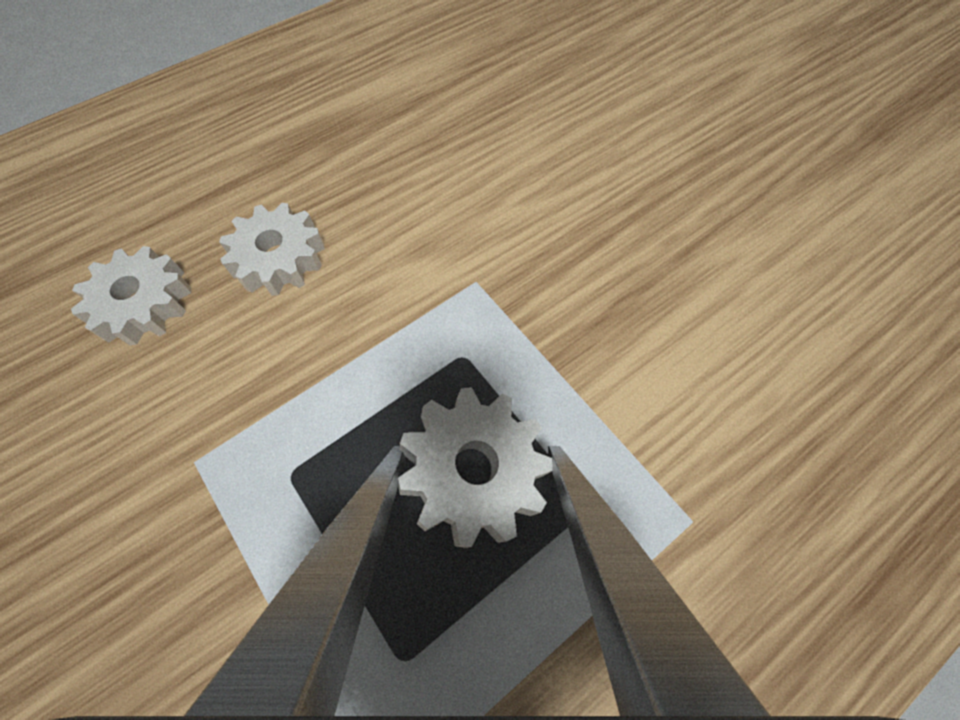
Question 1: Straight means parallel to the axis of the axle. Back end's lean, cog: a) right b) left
a

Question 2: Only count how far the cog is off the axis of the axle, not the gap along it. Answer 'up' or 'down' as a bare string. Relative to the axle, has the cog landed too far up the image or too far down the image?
up

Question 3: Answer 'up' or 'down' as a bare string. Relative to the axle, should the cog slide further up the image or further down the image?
down

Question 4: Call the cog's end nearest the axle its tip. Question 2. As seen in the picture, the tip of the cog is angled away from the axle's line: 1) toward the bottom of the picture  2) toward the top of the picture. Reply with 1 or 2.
2
